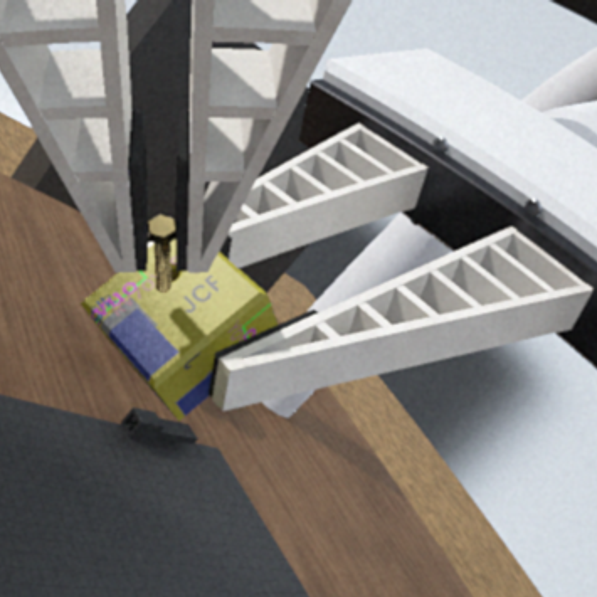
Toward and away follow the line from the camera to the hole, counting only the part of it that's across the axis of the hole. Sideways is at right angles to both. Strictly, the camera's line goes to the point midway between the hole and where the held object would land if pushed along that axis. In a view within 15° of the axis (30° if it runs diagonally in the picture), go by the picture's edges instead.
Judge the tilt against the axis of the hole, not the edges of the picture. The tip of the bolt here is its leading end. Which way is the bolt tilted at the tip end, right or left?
Left
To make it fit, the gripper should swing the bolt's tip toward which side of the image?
Right
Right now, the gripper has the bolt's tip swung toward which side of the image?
Left
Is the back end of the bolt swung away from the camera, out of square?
No
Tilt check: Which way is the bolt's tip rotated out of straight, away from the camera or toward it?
The tip is rotated 8° away from the camera.
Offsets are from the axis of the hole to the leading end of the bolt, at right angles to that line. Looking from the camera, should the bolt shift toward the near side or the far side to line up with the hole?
Far side
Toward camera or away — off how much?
5.6 mm toward the camera.
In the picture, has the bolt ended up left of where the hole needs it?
Yes
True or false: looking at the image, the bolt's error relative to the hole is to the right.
False
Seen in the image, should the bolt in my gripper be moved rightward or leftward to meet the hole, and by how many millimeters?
Rightward, 2.4 mm
